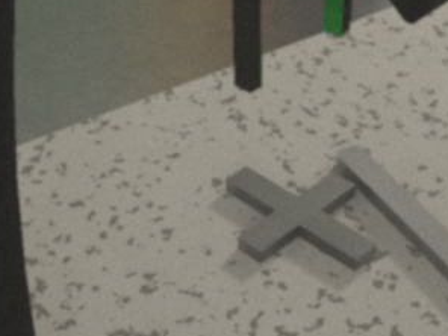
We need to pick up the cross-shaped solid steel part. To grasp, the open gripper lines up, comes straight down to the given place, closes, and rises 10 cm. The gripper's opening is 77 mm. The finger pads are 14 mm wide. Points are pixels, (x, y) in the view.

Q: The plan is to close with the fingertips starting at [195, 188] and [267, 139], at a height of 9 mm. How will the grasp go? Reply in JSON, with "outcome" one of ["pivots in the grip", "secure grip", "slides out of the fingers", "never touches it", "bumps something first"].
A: {"outcome": "never touches it"}
